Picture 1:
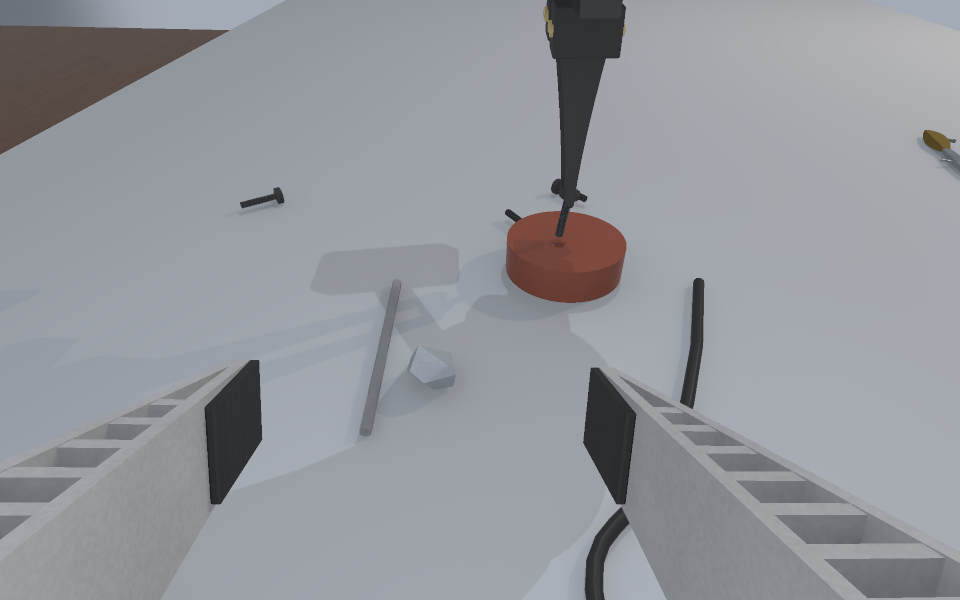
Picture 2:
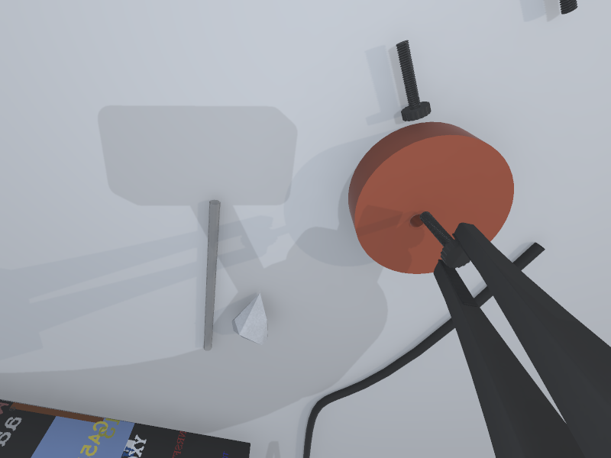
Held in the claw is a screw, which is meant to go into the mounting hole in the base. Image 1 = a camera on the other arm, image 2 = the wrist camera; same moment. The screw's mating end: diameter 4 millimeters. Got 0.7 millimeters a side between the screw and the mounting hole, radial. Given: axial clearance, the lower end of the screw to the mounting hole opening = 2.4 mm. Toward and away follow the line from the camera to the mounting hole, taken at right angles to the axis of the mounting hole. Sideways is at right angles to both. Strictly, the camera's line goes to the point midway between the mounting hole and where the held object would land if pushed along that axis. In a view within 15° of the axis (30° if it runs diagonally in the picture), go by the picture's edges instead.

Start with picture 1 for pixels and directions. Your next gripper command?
Swing the screw's rear end 7° left, pivoting on its leading end. Shift the screw 4.1 mm to the near side. Then push it straight in.
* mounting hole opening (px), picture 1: (558, 243)
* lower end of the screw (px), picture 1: (558, 235)
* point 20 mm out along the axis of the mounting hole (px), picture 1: (563, 206)
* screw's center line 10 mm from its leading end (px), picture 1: (563, 217)
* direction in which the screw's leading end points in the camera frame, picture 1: [-0.14, 0.78, 0.61]
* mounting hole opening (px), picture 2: (417, 221)
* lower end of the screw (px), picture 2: (424, 215)
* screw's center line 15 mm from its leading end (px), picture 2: (445, 239)
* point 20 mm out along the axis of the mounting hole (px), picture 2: (438, 253)
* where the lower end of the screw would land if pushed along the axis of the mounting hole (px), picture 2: (422, 212)
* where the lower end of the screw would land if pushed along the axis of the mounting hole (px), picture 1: (558, 239)
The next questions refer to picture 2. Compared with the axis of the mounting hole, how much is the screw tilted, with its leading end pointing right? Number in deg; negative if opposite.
-4
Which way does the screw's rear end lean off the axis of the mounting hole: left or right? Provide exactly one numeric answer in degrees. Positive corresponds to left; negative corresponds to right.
-4
